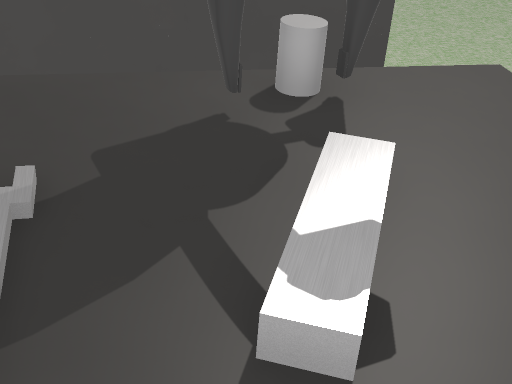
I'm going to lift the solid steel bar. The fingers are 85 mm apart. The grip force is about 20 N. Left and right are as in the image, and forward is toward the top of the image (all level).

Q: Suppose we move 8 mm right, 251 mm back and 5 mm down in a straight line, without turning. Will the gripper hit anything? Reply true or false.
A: true
